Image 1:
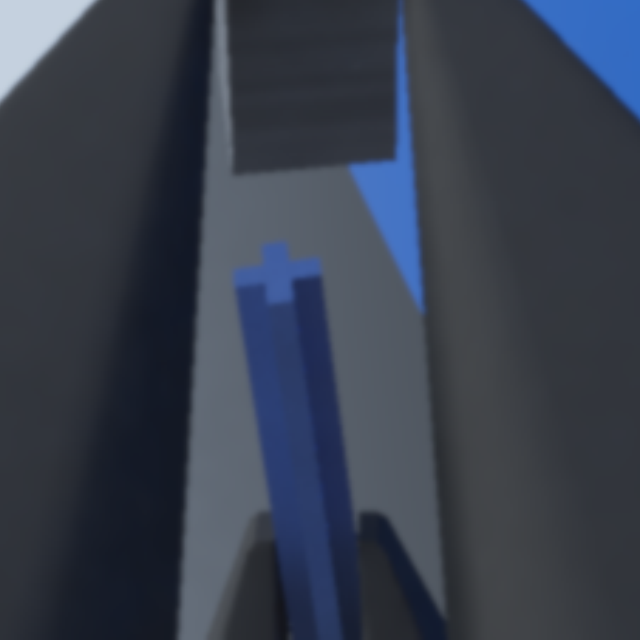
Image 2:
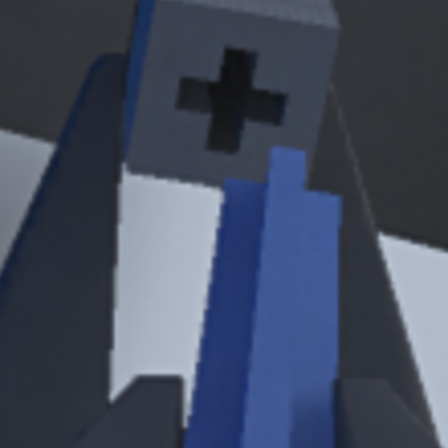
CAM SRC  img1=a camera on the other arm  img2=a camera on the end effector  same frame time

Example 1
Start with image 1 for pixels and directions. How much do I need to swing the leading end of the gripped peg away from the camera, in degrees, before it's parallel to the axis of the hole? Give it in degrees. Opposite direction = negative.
-3
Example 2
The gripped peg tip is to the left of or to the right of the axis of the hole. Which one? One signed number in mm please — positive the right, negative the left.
-2.8
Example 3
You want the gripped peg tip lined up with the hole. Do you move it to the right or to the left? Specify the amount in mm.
2.8 mm right
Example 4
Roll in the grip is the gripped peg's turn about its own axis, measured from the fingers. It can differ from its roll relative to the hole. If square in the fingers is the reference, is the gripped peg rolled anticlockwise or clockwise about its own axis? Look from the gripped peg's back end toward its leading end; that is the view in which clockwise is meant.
Clockwise
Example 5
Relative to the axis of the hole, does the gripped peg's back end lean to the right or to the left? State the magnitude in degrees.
5° right
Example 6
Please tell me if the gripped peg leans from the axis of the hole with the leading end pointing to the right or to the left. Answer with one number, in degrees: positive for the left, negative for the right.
5
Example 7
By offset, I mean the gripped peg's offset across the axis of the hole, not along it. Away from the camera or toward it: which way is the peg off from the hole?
toward
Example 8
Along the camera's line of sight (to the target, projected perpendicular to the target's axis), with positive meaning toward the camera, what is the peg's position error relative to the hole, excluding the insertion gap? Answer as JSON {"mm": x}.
{"mm": 2.6}
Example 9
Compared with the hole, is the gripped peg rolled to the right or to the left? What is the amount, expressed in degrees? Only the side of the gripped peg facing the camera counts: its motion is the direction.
2° left
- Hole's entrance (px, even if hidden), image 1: (304, 116)
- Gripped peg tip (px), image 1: (277, 271)
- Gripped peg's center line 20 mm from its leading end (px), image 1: (301, 437)
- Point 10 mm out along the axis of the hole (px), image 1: (306, 205)
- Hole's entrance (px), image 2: (231, 101)
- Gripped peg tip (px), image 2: (279, 202)
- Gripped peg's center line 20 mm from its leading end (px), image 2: (269, 320)
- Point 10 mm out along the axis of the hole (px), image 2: (238, 140)
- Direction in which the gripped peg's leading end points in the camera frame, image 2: [0.08, -0.35, 0.93]
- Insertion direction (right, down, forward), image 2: [-0.02, -0.32, 0.95]
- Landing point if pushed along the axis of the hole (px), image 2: (265, 137)
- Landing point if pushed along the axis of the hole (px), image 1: (272, 136)
